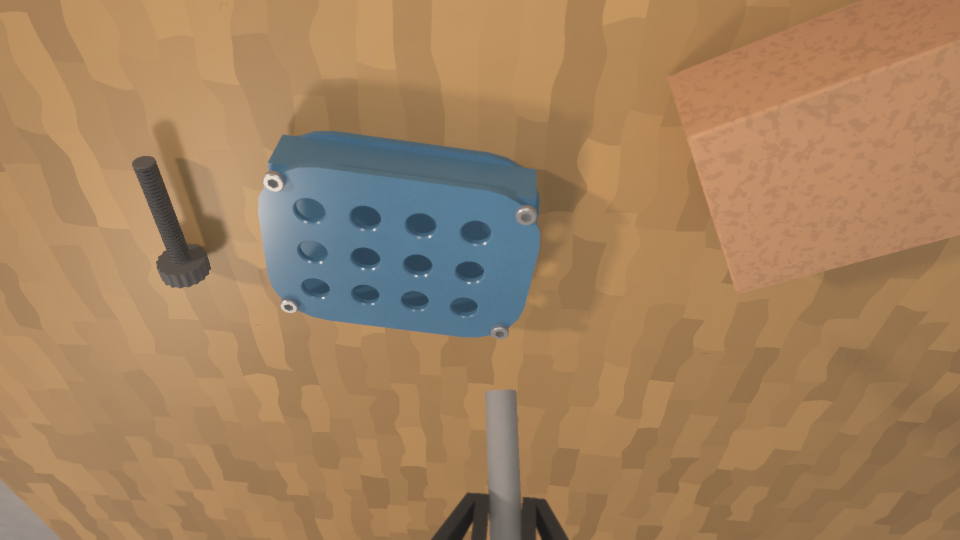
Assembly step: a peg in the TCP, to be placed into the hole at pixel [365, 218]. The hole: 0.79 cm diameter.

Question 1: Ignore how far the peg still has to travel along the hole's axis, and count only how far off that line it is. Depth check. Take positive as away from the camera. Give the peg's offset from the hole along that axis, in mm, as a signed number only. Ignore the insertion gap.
-9.4
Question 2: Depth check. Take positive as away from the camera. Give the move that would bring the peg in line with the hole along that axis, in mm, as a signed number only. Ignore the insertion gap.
+9.4
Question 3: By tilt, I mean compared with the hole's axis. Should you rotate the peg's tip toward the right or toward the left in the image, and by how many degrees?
Toward the right, 10°
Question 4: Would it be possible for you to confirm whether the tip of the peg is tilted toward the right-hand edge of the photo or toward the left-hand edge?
It is tilted toward the left-hand edge.
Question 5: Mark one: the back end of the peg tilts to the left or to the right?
right
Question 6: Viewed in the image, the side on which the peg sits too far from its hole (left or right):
Right
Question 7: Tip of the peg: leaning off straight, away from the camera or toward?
Toward
